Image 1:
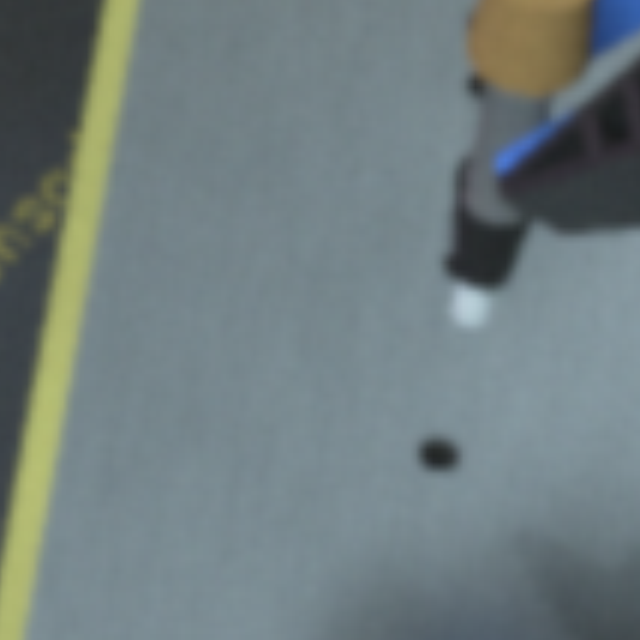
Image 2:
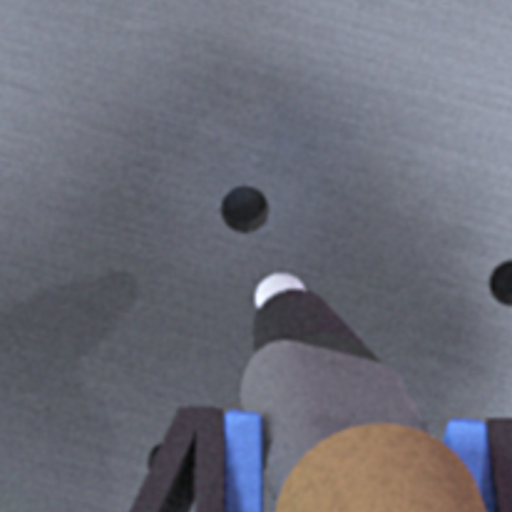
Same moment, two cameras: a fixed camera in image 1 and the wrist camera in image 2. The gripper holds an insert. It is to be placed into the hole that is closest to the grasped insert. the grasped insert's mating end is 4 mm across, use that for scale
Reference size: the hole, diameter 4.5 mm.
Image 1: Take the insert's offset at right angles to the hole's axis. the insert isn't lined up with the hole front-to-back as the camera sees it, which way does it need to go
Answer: forward, toward the camera
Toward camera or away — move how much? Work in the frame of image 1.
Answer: 1.6 mm toward the camera.
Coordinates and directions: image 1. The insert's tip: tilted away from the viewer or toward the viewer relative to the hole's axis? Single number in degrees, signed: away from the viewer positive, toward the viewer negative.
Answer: -4
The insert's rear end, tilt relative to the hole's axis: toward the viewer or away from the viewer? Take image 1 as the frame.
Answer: Away
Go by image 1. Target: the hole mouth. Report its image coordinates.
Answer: [438, 454]
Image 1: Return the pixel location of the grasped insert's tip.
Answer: [471, 312]
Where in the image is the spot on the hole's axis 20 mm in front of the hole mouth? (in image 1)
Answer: [463, 343]
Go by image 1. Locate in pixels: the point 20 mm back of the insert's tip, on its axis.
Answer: [499, 181]
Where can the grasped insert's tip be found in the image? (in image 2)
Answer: [280, 297]
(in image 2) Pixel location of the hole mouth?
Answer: [244, 209]
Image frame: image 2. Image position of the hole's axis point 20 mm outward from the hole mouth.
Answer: [259, 276]
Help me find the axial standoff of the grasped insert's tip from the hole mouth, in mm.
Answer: 23.2
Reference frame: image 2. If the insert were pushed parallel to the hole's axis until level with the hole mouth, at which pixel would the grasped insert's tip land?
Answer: [260, 216]
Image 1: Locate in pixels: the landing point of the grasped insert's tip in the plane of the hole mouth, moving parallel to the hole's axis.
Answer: [442, 443]
